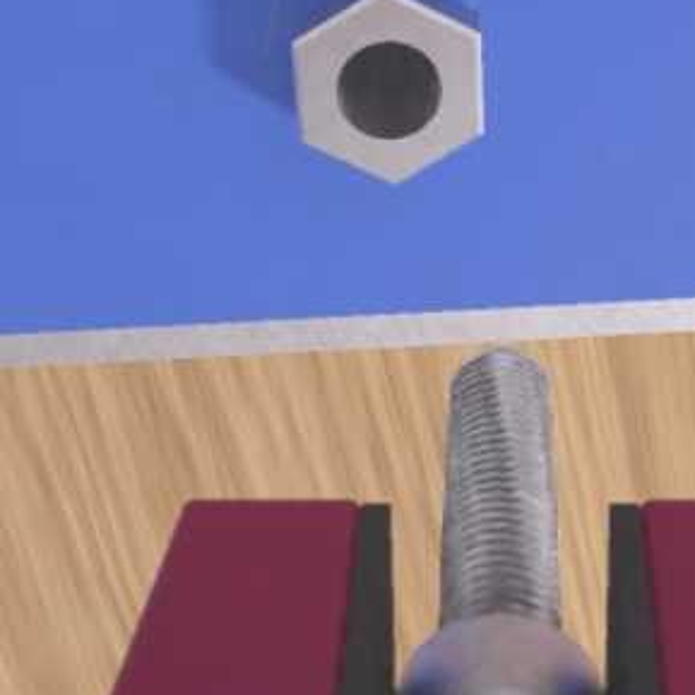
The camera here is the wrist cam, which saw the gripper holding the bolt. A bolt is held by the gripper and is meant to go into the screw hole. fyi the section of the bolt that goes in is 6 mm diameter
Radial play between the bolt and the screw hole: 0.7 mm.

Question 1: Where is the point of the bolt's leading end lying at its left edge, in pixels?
(449,392)
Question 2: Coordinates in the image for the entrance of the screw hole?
(389,91)
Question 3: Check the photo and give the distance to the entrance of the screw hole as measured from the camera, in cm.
14.7 cm
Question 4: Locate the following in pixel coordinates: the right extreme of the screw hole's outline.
(441,86)
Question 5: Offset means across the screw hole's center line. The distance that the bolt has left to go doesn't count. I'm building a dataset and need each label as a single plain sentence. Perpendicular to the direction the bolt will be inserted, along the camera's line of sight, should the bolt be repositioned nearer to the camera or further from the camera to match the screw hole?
It should be repositioned nearer to the camera.
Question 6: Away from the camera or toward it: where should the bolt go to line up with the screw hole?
Toward it
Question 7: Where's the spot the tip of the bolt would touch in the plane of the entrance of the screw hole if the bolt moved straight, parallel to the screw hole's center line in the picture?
(471,160)
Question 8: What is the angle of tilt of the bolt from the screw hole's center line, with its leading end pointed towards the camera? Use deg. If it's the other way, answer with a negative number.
-2
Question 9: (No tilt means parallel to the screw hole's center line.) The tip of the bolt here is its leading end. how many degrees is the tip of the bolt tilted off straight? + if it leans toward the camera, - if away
-2°
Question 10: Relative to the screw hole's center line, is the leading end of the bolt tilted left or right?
right
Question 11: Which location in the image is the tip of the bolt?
(500,389)
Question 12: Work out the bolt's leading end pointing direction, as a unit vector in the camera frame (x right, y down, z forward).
[0.00, -0.40, 0.92]
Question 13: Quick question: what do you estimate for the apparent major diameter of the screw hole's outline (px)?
106 px
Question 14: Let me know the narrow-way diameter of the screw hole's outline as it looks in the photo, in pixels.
98 px
